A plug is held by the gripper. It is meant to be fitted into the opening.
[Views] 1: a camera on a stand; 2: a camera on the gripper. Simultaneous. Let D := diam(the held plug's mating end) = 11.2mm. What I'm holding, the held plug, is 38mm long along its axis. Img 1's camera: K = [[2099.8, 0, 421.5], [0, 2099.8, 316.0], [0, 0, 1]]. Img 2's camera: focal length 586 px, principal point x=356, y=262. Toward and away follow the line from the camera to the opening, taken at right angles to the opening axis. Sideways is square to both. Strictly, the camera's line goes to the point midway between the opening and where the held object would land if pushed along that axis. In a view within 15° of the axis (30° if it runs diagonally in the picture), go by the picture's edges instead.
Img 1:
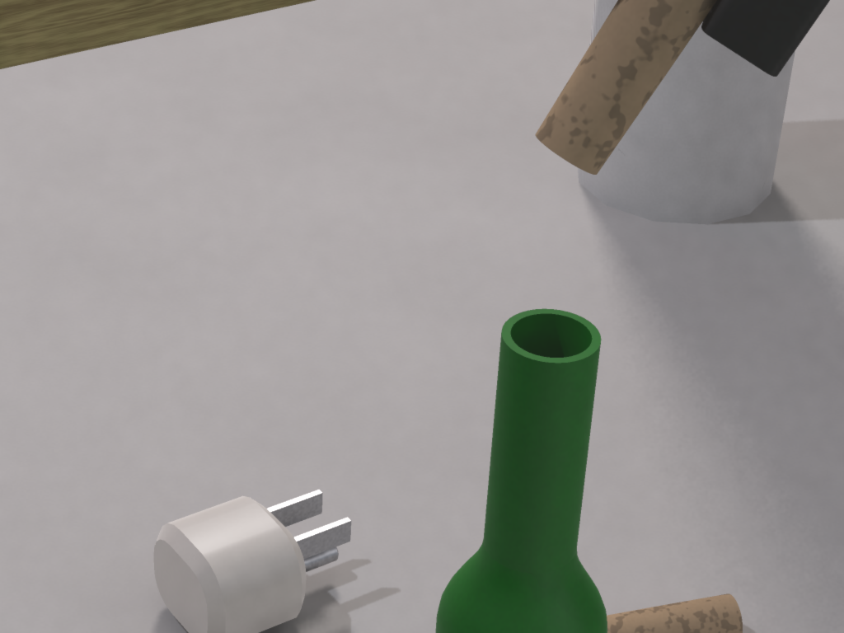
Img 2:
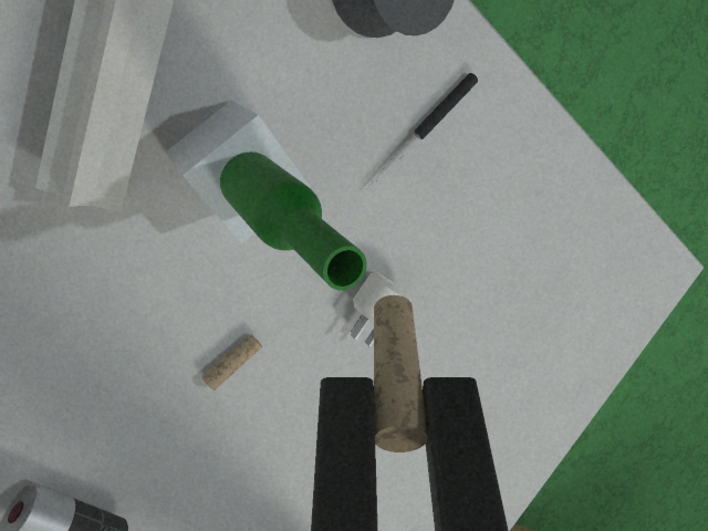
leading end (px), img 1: x=566, y=154
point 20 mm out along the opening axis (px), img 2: x=374, y=294

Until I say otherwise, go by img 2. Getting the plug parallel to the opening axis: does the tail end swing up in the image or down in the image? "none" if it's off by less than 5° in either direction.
up

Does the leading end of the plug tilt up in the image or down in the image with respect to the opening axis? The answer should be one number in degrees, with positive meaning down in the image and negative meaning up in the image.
-32
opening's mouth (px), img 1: x=551, y=335
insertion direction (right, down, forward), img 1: [-0.05, 0.84, 0.53]
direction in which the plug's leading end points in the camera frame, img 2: [0.00, -0.70, 0.71]
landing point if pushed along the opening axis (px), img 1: x=547, y=337
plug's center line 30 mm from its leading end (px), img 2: x=398, y=406
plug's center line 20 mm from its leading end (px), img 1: x=644, y=34
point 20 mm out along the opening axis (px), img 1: x=563, y=218
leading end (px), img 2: x=393, y=308
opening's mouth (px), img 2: x=345, y=268
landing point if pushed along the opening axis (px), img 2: x=346, y=266
